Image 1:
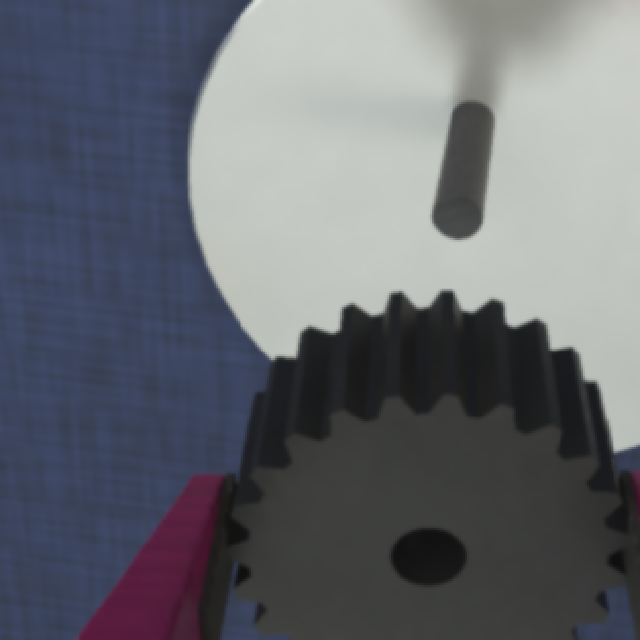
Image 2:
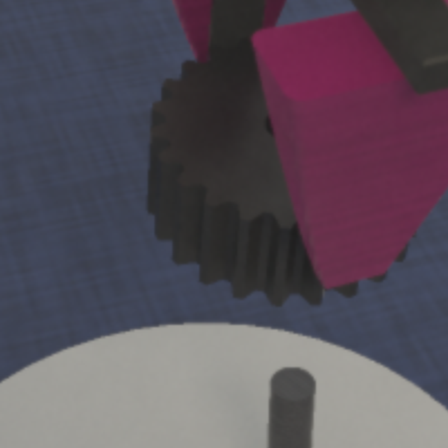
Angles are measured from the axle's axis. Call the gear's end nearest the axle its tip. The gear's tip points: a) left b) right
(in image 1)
a
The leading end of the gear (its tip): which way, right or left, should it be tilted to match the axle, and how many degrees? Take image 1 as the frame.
Right, 7°
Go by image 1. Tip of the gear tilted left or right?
Left
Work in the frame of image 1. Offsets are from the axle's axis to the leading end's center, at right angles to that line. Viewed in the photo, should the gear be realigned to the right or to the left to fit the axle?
Left
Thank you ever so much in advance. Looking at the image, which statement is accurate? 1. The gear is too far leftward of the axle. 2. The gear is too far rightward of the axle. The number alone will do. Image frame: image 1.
2
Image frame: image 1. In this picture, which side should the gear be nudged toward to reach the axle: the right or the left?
It should be nudged toward the left.
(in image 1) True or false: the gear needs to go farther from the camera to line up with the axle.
False
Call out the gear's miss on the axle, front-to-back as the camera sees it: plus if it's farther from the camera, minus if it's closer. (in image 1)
+3.9 mm
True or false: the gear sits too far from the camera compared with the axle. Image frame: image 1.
True
